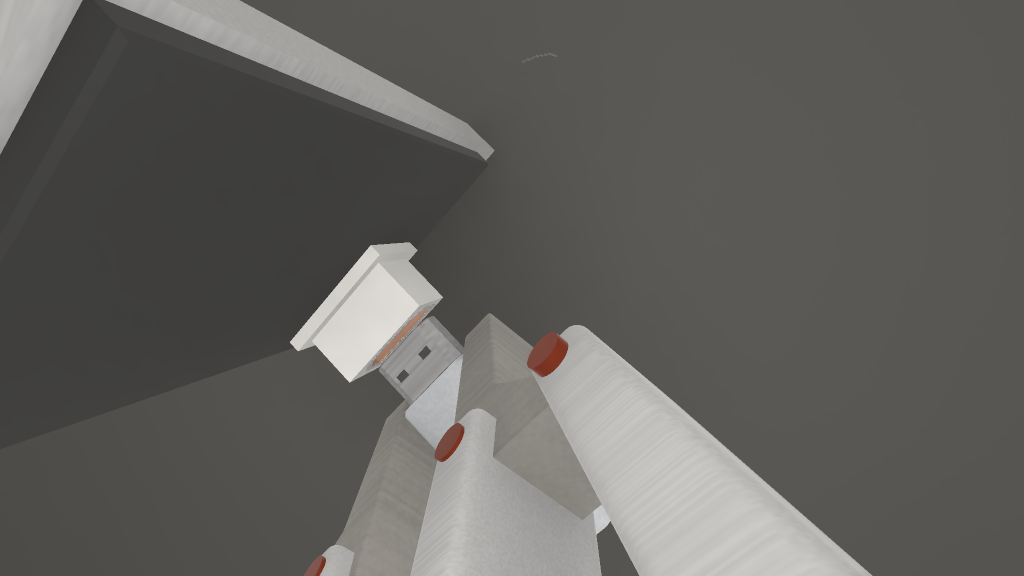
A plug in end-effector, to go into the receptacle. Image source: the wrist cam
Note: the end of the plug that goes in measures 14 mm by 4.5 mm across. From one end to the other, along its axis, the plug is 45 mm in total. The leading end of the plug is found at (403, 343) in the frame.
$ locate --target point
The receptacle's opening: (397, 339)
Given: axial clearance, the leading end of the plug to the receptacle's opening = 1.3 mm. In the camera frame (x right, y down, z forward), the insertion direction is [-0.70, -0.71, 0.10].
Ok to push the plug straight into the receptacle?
Yes. It's lined up and straight, so push it straight in.
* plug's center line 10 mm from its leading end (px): (441, 384)
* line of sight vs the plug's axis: 80.4°
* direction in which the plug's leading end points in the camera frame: [-0.70, -0.71, 0.10]
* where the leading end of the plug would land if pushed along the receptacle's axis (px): (398, 338)
